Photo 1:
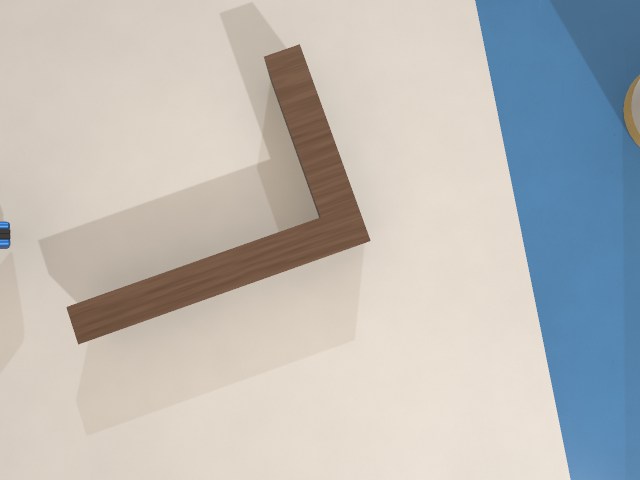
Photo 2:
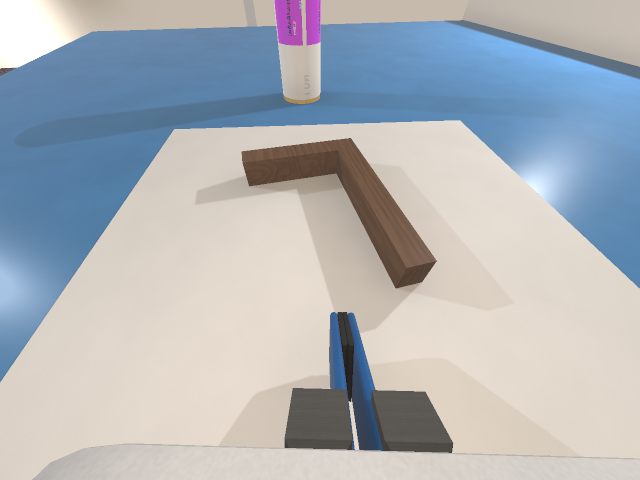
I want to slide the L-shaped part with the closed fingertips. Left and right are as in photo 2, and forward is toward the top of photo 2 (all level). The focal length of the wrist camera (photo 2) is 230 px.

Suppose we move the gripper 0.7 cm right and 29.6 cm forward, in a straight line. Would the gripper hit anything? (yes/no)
yes

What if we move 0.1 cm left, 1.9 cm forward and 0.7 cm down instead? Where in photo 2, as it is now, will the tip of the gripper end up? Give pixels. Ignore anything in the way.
(336, 303)

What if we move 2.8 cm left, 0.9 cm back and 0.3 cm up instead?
(278, 353)
